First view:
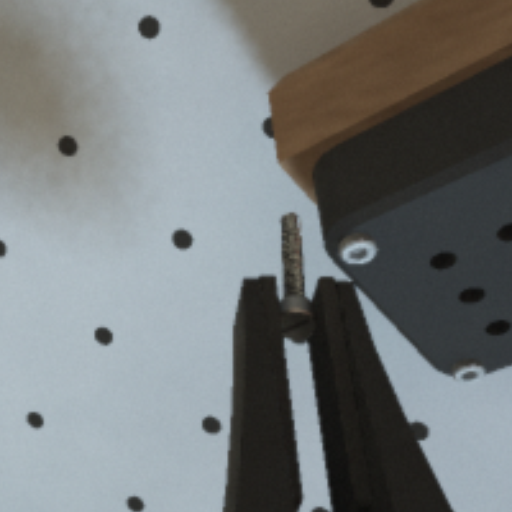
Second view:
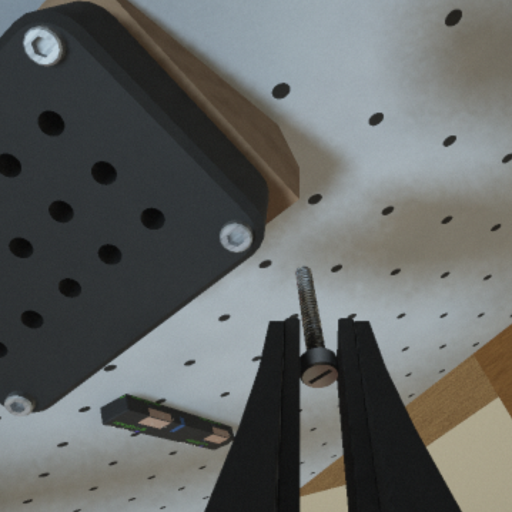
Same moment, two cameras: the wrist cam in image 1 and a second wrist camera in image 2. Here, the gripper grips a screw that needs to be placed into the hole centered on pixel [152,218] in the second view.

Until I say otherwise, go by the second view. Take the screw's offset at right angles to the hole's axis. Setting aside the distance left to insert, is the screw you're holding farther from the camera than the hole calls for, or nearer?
Farther
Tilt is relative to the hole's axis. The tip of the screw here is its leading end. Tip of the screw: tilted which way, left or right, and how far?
8° to the left
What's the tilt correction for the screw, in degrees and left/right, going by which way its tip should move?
8° right
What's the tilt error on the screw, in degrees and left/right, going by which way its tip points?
8° left
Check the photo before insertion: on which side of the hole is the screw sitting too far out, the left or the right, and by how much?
The right, 28 mm
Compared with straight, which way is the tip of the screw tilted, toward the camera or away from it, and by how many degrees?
Toward the camera, 7°
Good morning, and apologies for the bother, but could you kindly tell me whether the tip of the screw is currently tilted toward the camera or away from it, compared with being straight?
Toward
